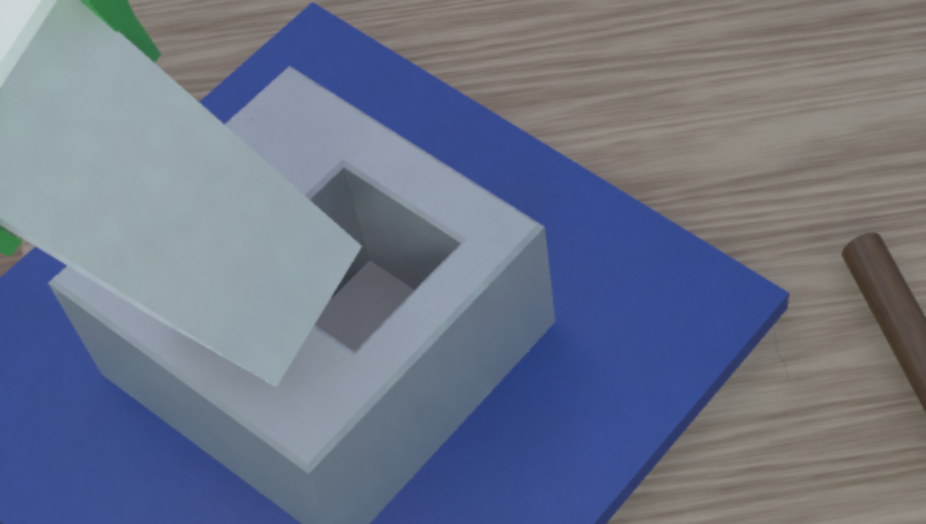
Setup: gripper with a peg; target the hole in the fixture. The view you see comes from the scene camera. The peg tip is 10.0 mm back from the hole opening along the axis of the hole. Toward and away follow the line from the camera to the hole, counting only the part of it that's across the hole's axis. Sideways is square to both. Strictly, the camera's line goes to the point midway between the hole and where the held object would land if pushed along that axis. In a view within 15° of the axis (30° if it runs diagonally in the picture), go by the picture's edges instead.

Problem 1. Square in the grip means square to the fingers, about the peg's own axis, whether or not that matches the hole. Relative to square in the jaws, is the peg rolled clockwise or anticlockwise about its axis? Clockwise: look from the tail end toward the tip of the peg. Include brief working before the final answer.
Across its tip, its midline runs from (220, 348) to (298, 221)
Square in the fingers, that would run from (215, 345) to (303, 224)
So it's rolled about 5° anticlockwise
Answer: anticlockwise
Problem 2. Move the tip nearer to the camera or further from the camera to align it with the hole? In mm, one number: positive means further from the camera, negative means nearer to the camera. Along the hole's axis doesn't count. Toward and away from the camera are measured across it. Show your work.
Tip at (260, 284), hole at (348, 253)
Gap along the axis ≈ 10.0 mm
Pushed straight in, it lands at (270, 311)
Its miss has a component of 30.8 px nearer to the camera
Scale that way ≈ 3.95 px/mm
Offset = 30.8 / 3.95 = 7.8 mm
Answer: +7.8
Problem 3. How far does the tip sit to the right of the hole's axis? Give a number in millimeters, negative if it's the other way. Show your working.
Tip at (260, 284), hole at (348, 253)
Gap along the axis ≈ 10.0 mm
Pushed straight in, it lands at (270, 311)
Its miss has a component of 92.0 px to the left
Scale that way ≈ 4.88 px/mm
Offset = 92.0 / 4.88 = 18.9 mm
Answer: -18.9
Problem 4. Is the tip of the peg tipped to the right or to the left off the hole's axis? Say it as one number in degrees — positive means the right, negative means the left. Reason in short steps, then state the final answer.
Tip at (260, 284)
50 mm back along its center line: (128, 189)
If it were straight, that would be at (198, 127)
The difference has a component of 86.6 px to the left
At about 5.91 px/mm, that's 86.6 / 5.91 = 14.7 mm
Its tail end leans asin(14.7 / 50) = 17° that way, so its tip points to the right
Answer: +17
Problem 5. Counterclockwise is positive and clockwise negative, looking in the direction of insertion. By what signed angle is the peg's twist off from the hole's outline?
+5°
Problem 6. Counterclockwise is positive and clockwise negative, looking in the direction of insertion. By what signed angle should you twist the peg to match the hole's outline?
-5°
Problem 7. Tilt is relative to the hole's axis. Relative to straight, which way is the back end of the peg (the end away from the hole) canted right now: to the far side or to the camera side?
Camera side
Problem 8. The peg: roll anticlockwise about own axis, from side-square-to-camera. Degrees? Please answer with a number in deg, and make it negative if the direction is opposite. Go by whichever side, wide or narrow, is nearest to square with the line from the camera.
+6
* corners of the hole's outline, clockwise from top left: (234, 267), (343, 164), (460, 240), (353, 349)
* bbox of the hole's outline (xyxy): [234, 164, 460, 349]
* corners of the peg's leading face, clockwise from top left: (243, 192), (356, 251), (277, 380), (165, 317)
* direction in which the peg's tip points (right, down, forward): [0.24, 0.28, 0.93]
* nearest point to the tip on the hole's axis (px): (339, 226)
